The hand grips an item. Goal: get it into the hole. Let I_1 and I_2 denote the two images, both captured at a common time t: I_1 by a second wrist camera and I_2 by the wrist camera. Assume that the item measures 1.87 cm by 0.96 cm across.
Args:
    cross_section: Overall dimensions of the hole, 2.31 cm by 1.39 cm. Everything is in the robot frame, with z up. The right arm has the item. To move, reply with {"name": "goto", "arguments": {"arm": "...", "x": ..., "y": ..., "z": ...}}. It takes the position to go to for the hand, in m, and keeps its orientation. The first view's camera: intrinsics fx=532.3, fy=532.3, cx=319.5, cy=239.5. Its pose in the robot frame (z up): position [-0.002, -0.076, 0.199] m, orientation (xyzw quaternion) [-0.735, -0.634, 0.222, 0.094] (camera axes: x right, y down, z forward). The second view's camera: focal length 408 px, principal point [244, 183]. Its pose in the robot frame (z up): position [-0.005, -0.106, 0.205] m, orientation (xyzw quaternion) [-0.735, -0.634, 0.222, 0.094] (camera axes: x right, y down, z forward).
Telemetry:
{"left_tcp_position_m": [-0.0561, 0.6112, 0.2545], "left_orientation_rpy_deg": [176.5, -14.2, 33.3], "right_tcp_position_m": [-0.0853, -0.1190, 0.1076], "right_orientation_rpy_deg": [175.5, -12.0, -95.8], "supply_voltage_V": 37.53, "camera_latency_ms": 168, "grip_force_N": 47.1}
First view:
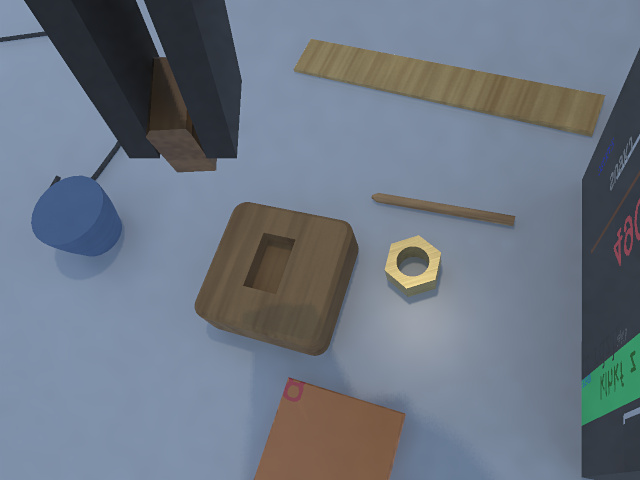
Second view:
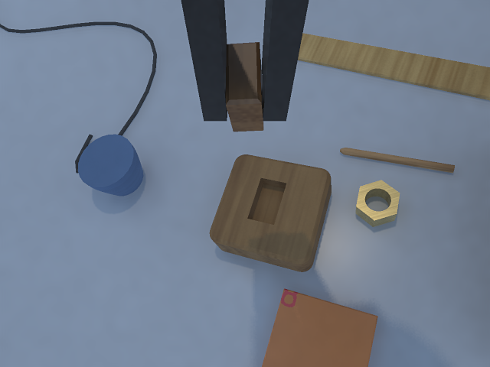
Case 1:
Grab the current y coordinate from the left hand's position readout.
0.6112

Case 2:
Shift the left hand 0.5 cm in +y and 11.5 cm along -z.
{"name": "goto", "arguments": {"arm": "left", "x": -0.0561, "y": 0.6162, "z": 0.1395}}

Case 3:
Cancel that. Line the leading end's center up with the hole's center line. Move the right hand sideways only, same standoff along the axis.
{"name": "goto", "arguments": {"arm": "right", "x": -0.0873, "y": -0.1258, "z": 0.1076}}
